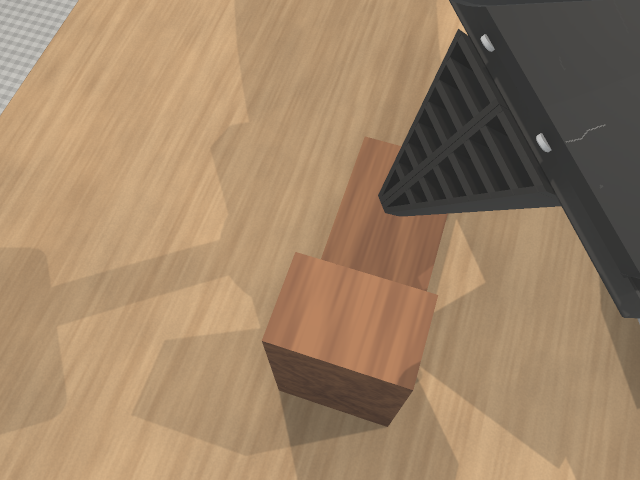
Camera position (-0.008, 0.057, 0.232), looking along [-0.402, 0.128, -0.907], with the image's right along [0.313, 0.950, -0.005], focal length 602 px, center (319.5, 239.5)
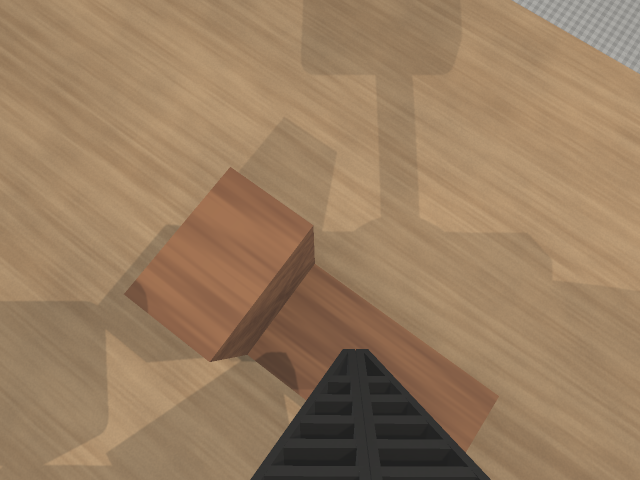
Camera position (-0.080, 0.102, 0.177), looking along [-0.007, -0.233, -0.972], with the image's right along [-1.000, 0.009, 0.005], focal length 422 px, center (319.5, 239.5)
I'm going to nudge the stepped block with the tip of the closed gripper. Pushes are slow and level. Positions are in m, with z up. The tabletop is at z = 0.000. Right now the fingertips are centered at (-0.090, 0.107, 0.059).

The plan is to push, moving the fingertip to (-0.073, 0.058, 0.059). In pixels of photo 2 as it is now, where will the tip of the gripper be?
(294, 190)

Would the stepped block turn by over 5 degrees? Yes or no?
Yes

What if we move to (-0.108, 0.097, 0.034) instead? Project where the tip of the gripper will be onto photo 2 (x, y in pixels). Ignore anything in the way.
(402, 326)

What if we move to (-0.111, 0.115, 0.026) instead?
(408, 380)

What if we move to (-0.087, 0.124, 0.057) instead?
(348, 426)

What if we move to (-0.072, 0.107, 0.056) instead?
(291, 360)

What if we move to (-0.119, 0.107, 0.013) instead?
(421, 354)

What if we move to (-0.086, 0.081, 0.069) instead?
(342, 259)

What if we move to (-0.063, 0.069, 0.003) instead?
(278, 262)
